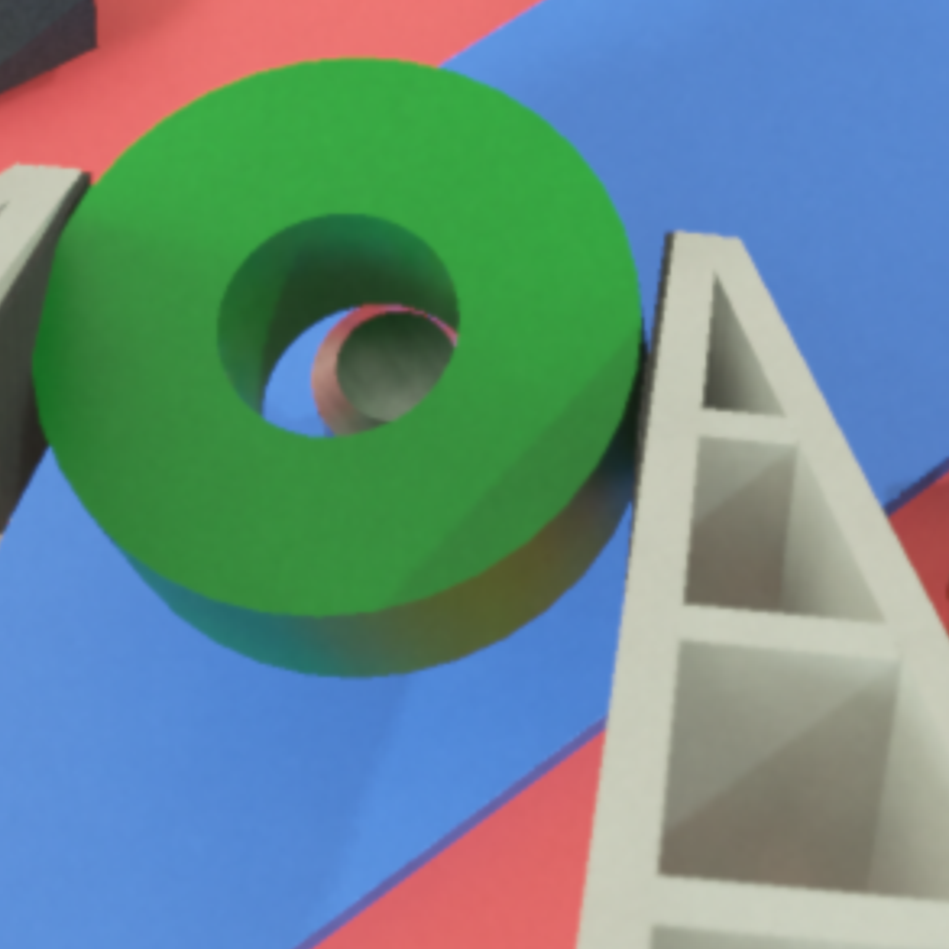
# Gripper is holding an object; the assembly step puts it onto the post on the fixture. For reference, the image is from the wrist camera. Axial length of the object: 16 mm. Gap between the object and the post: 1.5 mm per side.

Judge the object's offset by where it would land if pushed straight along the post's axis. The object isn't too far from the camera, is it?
No, it isn't.

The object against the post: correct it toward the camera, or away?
away

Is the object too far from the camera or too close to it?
Too close to the camera, by 3.9 mm.

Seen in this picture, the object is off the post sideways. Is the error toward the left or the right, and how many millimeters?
Toward the left, 2.2 mm

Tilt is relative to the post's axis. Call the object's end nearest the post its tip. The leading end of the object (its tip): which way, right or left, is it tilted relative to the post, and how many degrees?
Right, 3.4°

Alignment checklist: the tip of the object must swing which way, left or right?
left
